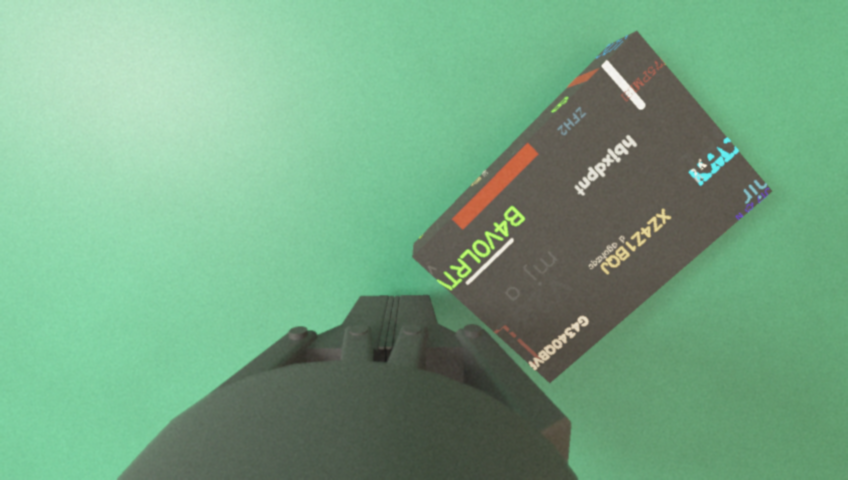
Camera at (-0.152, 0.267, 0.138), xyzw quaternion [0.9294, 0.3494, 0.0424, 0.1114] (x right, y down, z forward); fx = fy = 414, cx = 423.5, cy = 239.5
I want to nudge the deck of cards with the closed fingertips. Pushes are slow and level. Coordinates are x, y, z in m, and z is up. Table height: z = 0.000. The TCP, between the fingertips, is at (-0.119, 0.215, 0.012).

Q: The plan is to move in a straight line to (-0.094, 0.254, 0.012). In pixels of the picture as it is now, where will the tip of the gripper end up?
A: (531, 290)

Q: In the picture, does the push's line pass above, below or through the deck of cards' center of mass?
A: Below it

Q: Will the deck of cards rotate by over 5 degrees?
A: Yes.

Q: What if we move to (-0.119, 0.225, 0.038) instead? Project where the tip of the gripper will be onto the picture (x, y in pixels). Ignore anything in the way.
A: (411, 344)

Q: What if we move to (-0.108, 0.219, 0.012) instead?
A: (429, 338)
